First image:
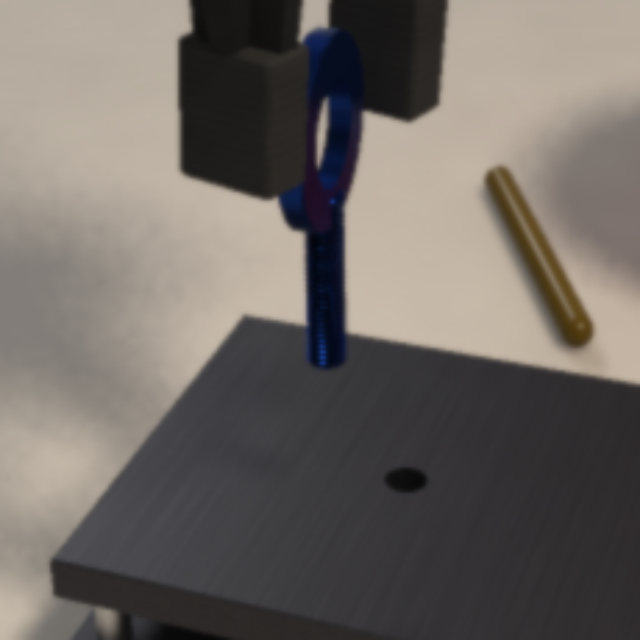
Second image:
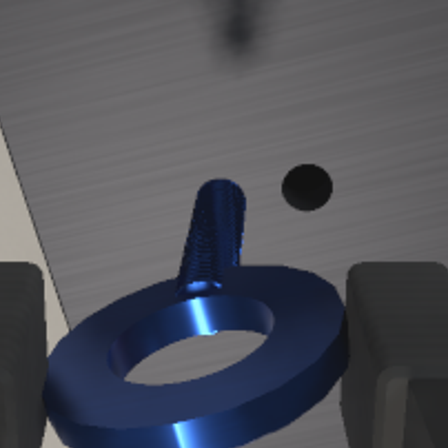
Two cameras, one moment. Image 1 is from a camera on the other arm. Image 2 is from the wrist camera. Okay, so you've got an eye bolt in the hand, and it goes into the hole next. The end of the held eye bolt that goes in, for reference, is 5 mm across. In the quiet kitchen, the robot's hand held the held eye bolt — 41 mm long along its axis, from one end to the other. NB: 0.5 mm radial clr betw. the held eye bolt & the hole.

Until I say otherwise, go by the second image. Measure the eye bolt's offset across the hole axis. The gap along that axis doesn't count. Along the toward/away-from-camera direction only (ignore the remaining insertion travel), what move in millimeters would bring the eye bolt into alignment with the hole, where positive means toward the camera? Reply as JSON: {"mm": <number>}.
{"mm": -7.5}
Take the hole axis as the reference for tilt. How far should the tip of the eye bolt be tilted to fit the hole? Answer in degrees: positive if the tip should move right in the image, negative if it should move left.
-2.4°
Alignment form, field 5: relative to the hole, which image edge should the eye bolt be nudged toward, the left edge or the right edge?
Right edge
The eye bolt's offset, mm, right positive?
-9.0 mm
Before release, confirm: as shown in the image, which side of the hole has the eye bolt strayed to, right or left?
Left
